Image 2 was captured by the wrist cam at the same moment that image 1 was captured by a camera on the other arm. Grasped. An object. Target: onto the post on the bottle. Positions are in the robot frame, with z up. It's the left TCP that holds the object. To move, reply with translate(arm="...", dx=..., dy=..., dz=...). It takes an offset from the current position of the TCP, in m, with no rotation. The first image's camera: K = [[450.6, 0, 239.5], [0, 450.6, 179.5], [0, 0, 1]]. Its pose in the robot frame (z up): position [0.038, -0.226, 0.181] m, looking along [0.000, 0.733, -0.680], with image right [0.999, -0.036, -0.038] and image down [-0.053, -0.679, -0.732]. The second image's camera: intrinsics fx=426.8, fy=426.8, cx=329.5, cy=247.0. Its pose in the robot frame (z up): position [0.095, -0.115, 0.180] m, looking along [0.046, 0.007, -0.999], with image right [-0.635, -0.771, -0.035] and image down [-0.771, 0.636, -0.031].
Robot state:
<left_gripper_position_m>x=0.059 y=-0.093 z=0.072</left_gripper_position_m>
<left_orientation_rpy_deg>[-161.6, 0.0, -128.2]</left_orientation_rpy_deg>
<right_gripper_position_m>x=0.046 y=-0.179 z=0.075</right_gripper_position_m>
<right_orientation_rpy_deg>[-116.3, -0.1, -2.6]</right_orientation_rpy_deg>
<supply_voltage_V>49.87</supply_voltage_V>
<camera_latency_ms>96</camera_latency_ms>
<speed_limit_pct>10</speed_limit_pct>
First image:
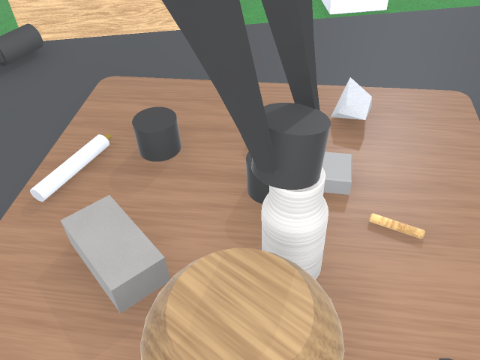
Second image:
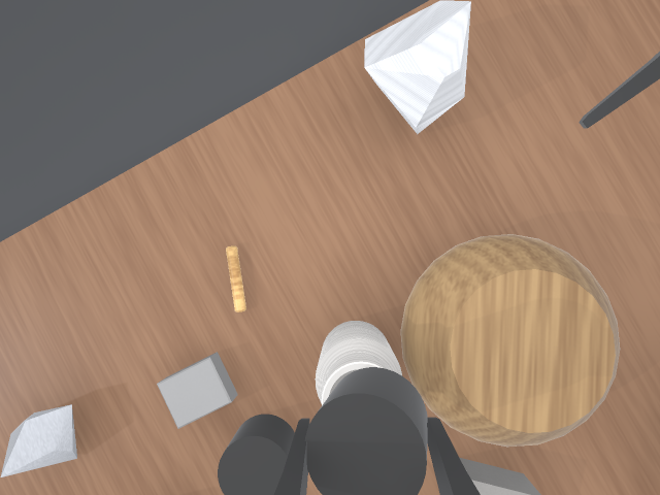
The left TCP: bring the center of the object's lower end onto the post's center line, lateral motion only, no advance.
translate(arm="left", dx=0.005, dy=0.001, dz=0.000)

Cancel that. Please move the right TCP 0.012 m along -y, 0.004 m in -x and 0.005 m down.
translate(arm="right", dx=-0.004, dy=-0.012, dz=-0.005)
